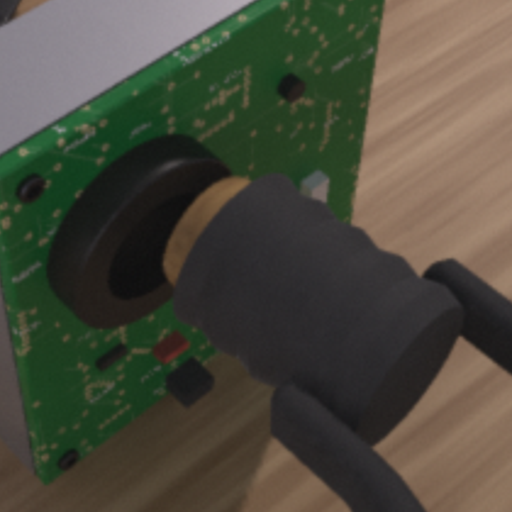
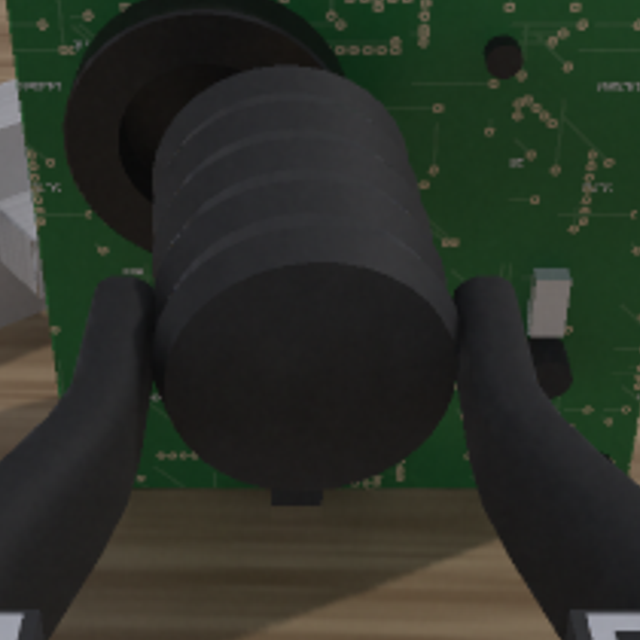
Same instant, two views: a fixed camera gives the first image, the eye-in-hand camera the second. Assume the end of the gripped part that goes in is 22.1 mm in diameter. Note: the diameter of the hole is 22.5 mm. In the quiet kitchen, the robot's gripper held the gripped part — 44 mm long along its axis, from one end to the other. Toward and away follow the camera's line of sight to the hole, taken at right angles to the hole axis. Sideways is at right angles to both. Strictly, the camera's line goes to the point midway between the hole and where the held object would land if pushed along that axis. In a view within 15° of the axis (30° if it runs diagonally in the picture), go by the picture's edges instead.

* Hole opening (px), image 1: [159, 247]
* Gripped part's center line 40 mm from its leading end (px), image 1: [390, 364]
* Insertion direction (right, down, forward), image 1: [-0.68, -0.58, 0.45]
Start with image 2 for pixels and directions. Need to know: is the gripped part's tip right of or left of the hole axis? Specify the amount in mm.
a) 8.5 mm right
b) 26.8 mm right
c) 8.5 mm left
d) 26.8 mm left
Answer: a
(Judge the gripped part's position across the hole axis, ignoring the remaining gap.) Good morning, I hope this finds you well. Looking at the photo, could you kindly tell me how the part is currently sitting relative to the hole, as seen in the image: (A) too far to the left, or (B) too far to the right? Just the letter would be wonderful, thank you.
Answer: B
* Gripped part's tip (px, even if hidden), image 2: [277, 155]
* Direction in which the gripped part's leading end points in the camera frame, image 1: [-0.74, -0.53, 0.41]
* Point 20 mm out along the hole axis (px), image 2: [198, 234]
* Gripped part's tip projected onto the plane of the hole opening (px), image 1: [197, 220]
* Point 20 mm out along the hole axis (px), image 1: [239, 320]
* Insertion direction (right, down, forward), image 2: [0.00, -0.57, 0.82]
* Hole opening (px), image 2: [208, 146]
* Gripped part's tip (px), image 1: [206, 228]
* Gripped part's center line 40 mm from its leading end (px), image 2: [307, 357]
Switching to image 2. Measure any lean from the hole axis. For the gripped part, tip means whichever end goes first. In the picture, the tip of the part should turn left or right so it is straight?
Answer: right
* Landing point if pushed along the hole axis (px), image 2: [278, 146]
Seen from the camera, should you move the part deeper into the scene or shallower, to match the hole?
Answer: Deeper
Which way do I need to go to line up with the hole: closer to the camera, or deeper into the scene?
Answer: Deeper into the scene.
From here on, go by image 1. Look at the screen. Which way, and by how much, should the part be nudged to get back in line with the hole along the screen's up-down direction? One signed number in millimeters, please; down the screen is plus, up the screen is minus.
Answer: +7.7 mm
